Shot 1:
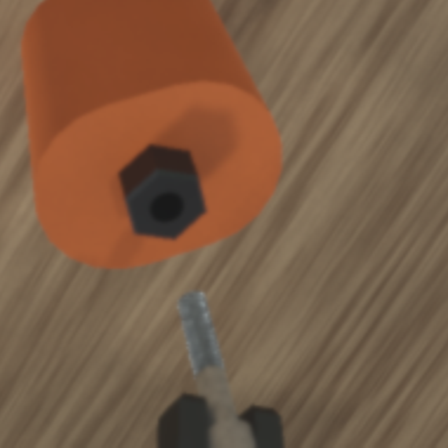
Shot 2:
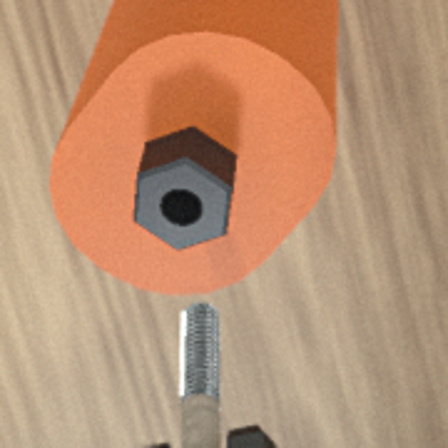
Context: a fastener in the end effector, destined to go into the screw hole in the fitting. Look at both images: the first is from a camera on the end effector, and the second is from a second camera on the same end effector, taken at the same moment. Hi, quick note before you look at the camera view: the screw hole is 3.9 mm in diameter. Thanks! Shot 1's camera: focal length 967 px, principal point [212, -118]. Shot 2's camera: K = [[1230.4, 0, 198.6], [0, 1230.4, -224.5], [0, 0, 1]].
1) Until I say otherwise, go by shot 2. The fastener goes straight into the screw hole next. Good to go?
No. Swing the fastener's tail end 7.1° left and 5.3° toward the camera, pivoting on its tip. Move the fastener 3 mm left and 2 mm toward the camera. Then push it straight in.
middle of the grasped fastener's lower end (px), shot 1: [191, 300]
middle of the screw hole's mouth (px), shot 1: [166, 207]
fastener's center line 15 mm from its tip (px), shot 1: [226, 440]
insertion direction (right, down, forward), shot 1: [-0.22, -0.30, 0.93]
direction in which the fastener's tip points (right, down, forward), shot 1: [-0.22, -0.45, 0.87]
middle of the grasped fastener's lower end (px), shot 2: [201, 314]
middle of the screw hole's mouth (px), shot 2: [181, 207]
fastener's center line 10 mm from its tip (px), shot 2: [200, 423]
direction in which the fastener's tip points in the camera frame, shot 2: [0.00, -0.39, 0.92]
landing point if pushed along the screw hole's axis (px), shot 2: [214, 231]
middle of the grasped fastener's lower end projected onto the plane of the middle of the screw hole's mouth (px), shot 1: [172, 234]
